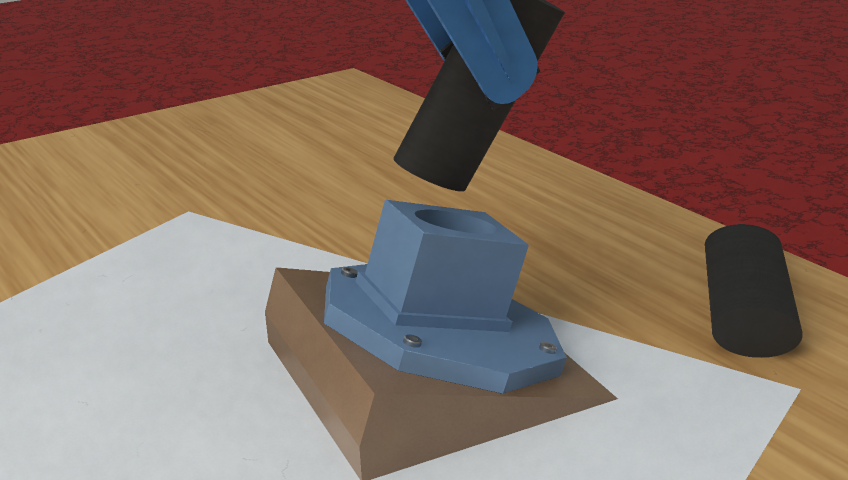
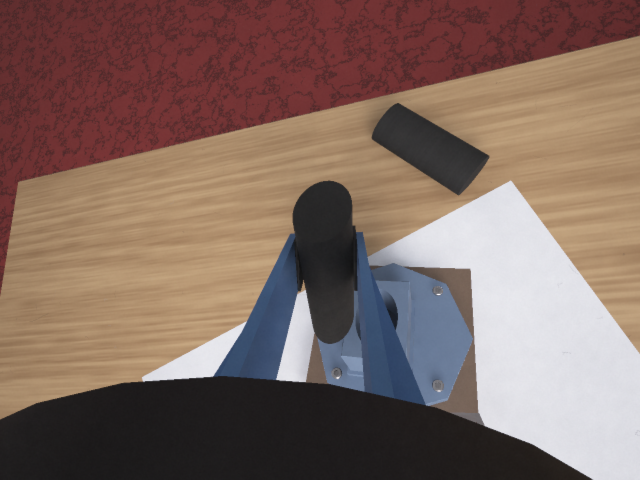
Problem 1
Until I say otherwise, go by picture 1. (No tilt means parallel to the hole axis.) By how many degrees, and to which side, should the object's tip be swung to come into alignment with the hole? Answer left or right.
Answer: 12 degrees, right
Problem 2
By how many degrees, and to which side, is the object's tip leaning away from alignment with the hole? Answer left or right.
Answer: 12 degrees, left
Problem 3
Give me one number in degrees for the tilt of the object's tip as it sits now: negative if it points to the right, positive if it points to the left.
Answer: +12°
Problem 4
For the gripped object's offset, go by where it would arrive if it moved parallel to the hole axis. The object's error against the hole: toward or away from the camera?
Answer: Away
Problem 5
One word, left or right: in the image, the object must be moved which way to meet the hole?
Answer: right
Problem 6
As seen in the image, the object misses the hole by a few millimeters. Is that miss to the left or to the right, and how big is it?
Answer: To the left, 14.7 mm
